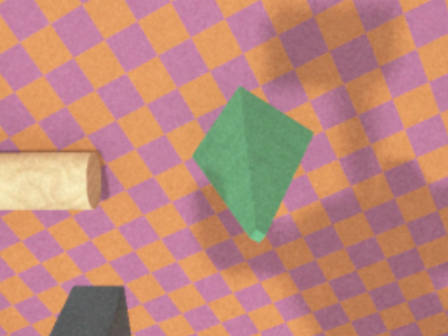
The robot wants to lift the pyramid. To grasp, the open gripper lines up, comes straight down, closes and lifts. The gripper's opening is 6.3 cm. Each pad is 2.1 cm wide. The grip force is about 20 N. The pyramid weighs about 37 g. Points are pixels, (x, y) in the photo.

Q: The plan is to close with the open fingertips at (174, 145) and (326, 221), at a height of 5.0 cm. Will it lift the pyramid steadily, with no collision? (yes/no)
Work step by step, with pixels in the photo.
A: Way in: clear.
The fingers overlap it by 2.3 cm from their tips.
Width at the pads: 1.5 cm
Once gripped, the pads press on it about 15° from head-on.
Weight: about 37 g
Center of mass: (253, 164), 0.1 cm horizontally from the middle of where it's gripped
The pads can hold that.
Answer: yes
